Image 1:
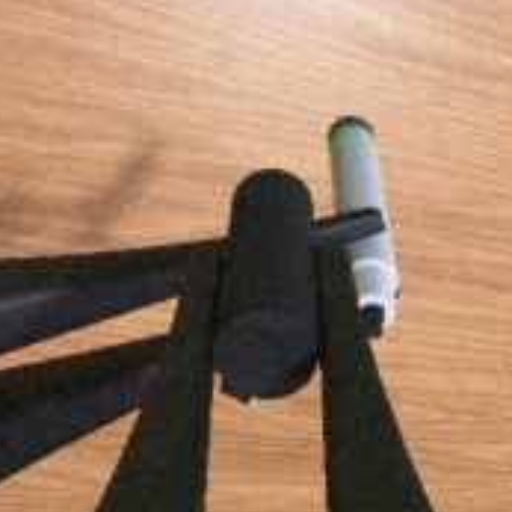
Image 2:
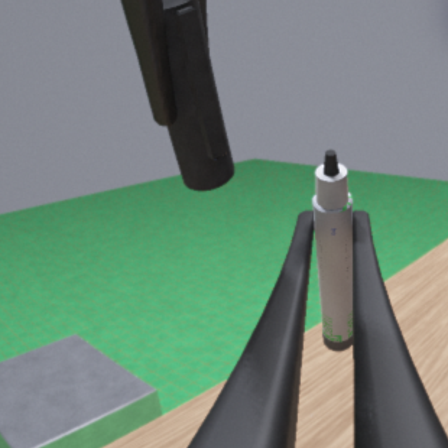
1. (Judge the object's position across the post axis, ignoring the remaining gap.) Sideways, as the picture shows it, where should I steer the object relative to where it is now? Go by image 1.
Further right

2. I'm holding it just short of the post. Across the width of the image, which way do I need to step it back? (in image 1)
To the right.

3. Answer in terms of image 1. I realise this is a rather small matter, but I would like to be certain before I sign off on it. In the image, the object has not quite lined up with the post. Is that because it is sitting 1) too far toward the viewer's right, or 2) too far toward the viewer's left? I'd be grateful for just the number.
2

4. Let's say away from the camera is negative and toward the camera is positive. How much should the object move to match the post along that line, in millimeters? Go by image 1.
-30.2 mm

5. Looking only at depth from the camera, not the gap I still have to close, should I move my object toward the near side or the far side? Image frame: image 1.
Toward the far side.

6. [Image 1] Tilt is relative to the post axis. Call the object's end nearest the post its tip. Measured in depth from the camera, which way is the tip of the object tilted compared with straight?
Away from the camera
